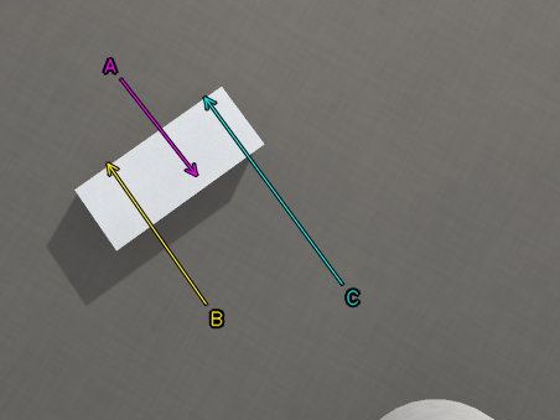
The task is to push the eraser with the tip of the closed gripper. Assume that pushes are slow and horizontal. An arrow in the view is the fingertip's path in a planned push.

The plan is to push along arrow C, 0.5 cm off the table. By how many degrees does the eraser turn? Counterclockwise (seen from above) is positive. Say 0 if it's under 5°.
39
